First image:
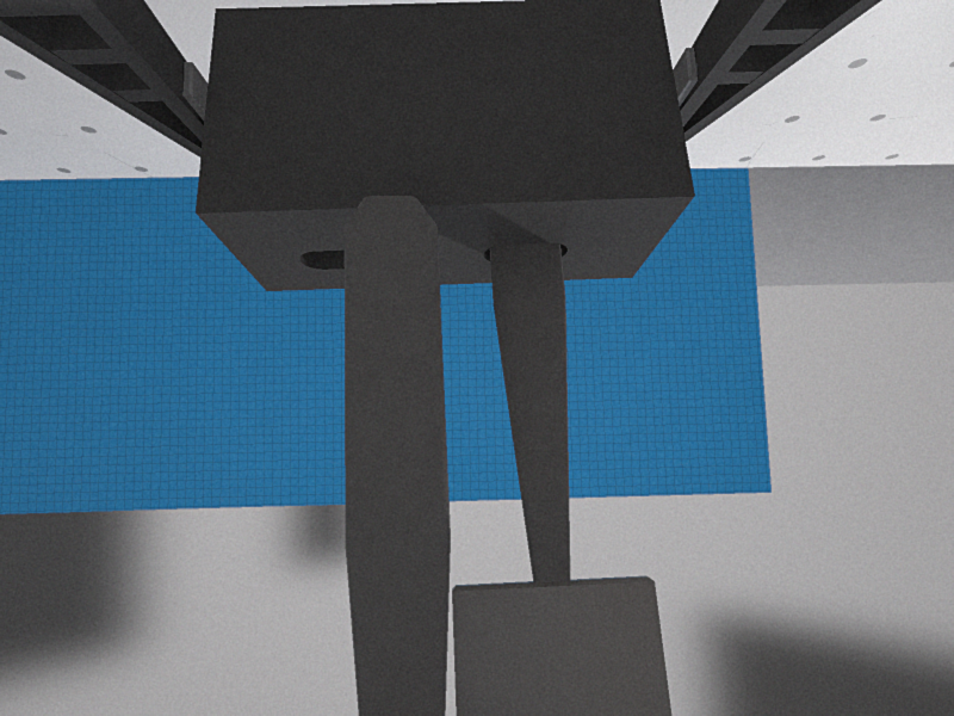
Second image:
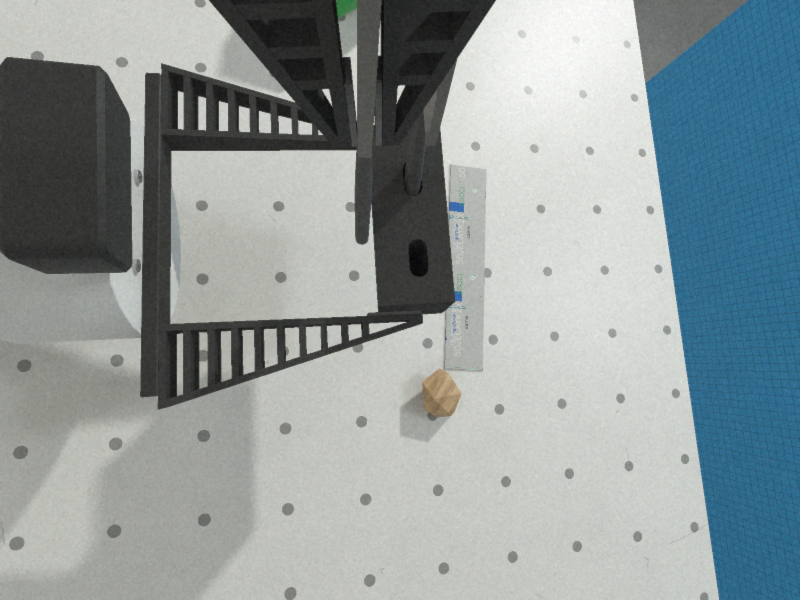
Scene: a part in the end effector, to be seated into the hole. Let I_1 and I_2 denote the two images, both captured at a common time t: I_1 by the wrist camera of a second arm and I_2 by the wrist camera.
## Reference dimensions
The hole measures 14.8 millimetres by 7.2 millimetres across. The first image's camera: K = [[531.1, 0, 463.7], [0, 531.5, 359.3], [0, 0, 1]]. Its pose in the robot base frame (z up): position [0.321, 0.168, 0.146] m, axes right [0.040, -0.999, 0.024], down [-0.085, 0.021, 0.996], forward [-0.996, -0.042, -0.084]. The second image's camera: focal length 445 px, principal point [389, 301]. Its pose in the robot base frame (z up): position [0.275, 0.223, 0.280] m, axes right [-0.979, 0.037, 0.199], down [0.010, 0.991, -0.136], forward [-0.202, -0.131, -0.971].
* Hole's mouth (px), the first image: [342, 259]
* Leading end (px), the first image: [390, 201]
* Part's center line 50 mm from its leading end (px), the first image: [399, 592]
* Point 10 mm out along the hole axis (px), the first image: [341, 313]
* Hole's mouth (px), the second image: [418, 257]
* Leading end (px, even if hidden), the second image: [362, 231]
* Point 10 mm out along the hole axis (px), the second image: [420, 251]
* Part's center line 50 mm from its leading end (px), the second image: [363, 174]
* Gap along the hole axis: 2 mm
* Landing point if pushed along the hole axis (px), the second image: [362, 233]
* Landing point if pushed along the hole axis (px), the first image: [390, 189]
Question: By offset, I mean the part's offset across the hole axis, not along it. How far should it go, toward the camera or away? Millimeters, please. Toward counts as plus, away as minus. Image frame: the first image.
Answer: -22 mm
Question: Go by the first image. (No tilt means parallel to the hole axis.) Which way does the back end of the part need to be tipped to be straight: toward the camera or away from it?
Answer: The back end needs to be tipped toward the camera.
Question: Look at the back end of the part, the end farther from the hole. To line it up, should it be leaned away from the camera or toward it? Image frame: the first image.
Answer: Toward it
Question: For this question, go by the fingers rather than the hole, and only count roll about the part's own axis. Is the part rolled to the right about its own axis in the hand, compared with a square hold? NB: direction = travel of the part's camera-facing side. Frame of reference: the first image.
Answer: Yes
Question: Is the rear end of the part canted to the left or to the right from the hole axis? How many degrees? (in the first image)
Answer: Right, 1 degree
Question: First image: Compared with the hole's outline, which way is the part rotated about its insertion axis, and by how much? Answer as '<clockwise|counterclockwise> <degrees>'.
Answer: clockwise 5
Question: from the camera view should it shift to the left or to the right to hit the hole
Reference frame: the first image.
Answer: to the left
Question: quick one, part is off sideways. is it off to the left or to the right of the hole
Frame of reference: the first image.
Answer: to the right
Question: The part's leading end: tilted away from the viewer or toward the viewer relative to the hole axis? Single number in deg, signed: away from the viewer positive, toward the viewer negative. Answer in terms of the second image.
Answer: -1
